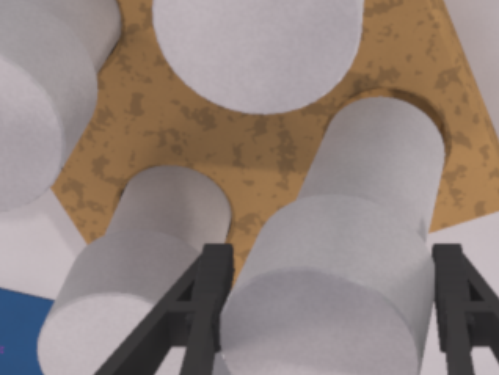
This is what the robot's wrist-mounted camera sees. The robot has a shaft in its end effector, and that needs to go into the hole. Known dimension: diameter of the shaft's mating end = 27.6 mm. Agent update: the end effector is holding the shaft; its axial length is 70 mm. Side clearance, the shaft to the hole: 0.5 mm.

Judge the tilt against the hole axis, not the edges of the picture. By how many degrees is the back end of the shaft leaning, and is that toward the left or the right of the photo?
9°, toward the left.
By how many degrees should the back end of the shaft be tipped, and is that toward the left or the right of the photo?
9°, toward the right.
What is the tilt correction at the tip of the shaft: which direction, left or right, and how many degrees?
Left, 9°
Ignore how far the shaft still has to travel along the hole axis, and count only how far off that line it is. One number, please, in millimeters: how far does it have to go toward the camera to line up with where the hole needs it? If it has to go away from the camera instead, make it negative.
-4.1 mm
